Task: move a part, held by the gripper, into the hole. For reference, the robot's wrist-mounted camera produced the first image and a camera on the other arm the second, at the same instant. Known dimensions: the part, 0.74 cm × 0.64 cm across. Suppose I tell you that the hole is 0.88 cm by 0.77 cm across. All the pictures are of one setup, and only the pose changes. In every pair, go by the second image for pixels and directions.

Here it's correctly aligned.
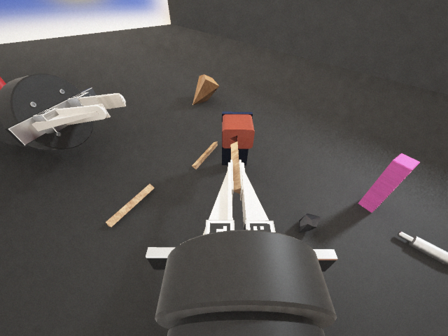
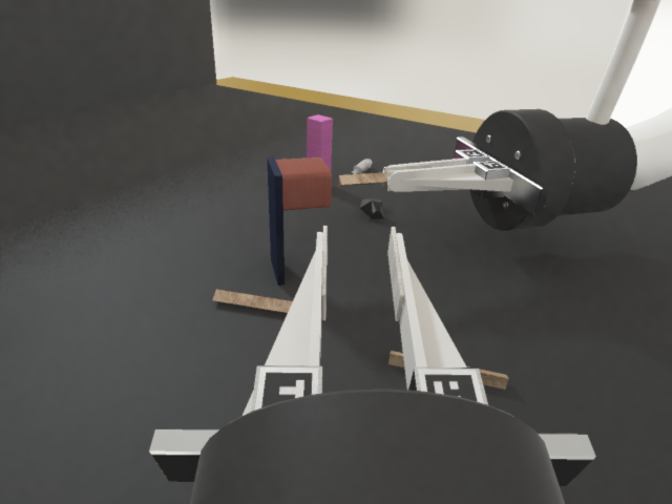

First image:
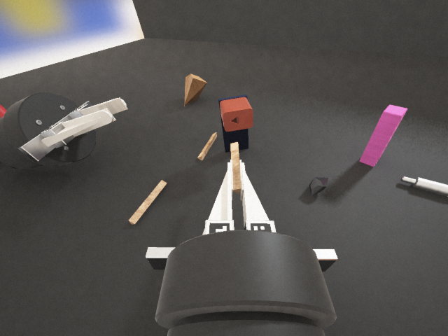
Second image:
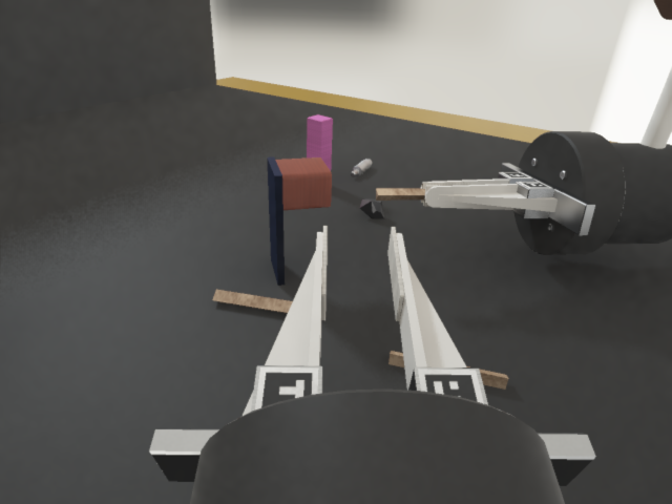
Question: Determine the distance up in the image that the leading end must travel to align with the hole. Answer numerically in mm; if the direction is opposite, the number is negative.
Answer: 9.4
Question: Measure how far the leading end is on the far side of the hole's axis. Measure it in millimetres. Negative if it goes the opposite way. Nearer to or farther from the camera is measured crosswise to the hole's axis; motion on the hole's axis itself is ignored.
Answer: -3.5

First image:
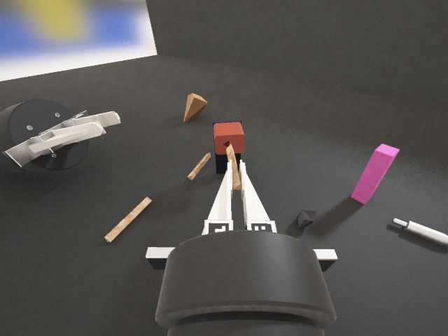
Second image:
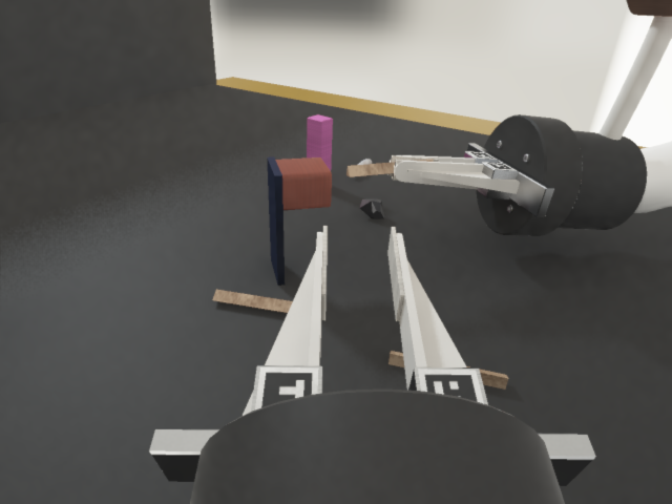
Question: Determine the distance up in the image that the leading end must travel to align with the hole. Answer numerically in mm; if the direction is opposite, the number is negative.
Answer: -5.5

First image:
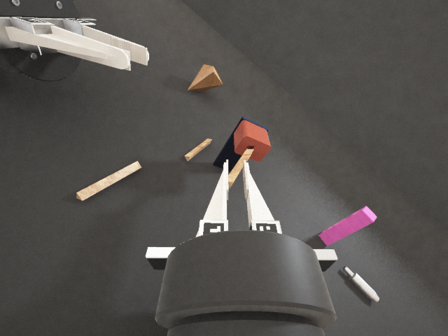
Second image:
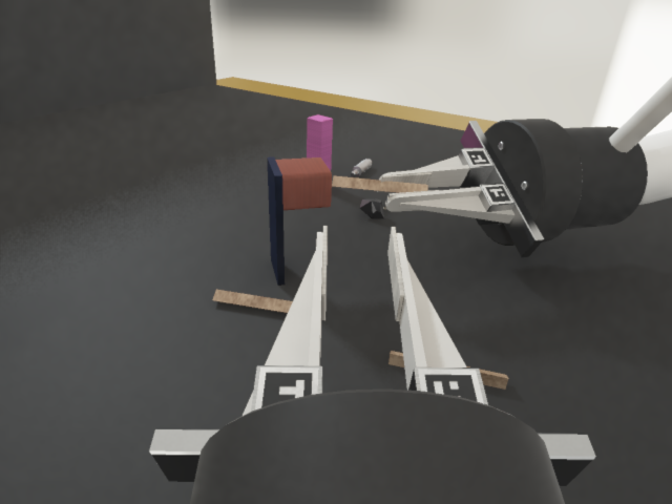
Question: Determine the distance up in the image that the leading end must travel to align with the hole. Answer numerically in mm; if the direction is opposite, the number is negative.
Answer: 0.1
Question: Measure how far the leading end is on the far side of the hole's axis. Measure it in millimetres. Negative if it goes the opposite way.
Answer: 0.0

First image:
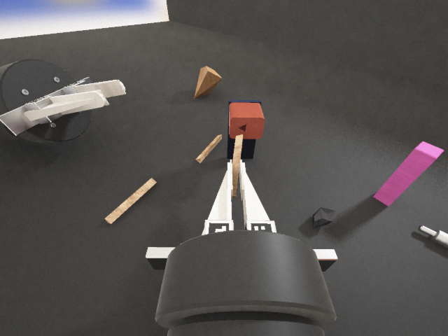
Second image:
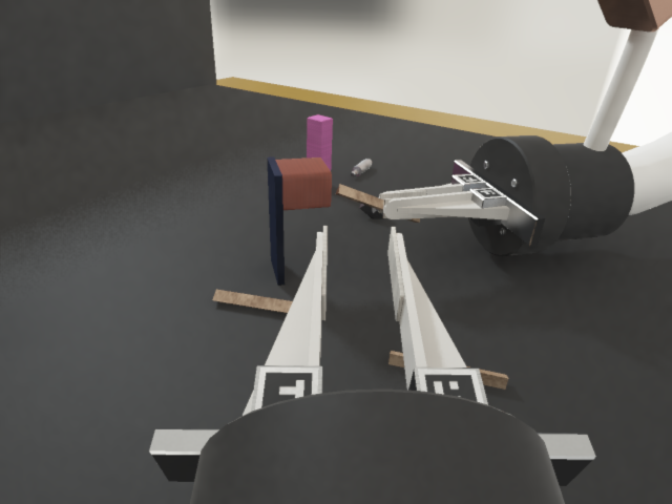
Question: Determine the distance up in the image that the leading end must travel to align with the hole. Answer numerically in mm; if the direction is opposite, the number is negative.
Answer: 5.0
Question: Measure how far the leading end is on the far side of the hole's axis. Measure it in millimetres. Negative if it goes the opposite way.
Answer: -0.9
